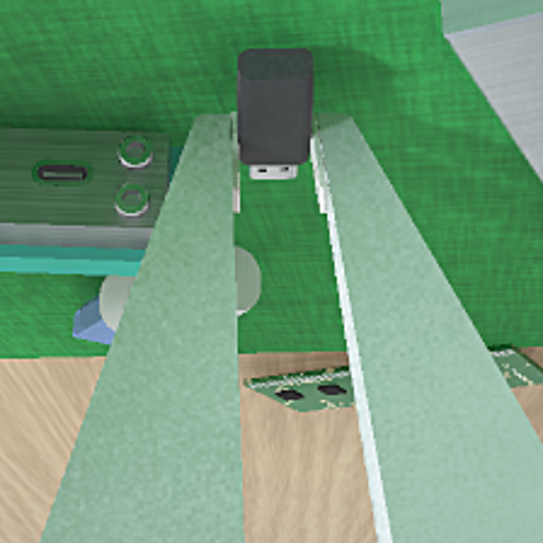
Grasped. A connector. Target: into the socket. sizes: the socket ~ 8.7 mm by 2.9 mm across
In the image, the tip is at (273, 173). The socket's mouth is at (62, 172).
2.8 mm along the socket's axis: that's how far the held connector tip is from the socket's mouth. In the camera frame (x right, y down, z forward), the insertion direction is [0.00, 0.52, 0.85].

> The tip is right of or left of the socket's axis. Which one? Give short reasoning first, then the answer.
Tip at (273, 173), socket at (62, 172)
Gap along the axis ≈ 2.8 mm
Pushed straight in, it lands at (272, 180)
Its miss has a component of 208.5 px right
Scale that way ≈ 5.86 px/mm
Offset = 208.5 / 5.86 = 35.6 mm
=> right

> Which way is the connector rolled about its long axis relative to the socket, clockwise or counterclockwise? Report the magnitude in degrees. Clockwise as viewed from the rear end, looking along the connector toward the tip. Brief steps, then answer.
Across its tip, its midline runs from (248, 173) to (297, 172)
Matched to the socket, that would run from (248, 172) to (297, 173)
So it's rolled about 2° counterclockwise
=> 2 deg counterclockwise

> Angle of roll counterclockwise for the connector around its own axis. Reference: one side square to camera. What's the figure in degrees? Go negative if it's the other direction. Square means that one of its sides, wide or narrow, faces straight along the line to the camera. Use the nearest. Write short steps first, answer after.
Across its tip, its midline runs from (248, 173) to (297, 172)
Square to the camera, that would run from (248, 172) to (297, 174)
So it's rolled about 3° counterclockwise
=> +3

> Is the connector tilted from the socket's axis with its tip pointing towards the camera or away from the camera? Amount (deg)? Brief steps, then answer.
If it were straight, the connector would be seen about 26° from end-on
It's seen about 30° from end-on
Its rear end leans 30 - 26 = 4° away from the camera, so its tip points towards the camera
=> 4 deg towards

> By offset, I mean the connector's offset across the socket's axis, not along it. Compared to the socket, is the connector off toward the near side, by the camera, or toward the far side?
Toward the near side, 4.8 mm.

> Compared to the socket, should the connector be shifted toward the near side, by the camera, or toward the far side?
Toward the far side, 4.8 mm.
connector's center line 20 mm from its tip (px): (274, 107)
